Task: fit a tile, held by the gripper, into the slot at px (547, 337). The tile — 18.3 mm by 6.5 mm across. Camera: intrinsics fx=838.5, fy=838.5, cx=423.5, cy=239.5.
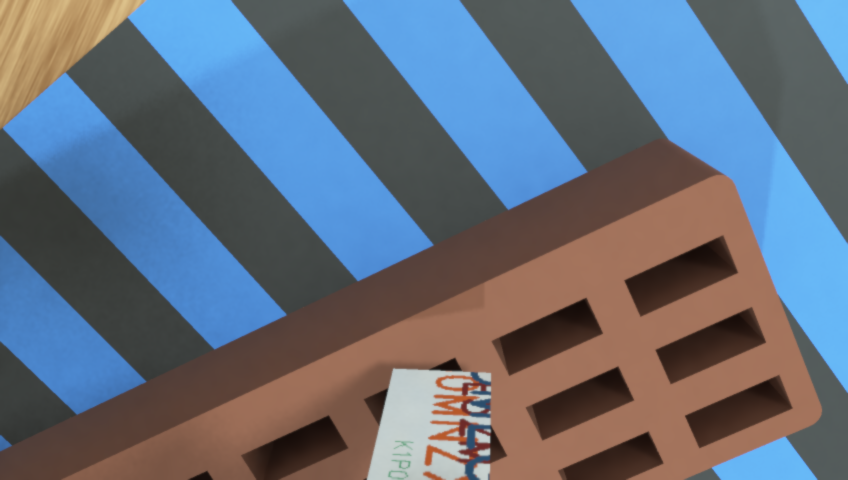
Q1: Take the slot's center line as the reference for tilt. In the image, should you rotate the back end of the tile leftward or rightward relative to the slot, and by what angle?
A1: Rightward, 6°
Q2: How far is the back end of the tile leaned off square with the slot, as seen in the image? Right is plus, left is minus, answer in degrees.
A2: -6°
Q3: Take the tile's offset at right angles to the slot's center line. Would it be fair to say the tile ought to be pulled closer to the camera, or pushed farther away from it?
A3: pulled
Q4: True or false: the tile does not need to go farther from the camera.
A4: True
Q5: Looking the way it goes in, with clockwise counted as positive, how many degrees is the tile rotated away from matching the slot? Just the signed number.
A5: +27
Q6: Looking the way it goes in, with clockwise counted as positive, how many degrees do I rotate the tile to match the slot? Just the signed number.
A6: -27
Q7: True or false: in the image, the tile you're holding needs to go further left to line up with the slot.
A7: False
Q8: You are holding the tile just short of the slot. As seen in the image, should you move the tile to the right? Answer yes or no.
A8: Yes
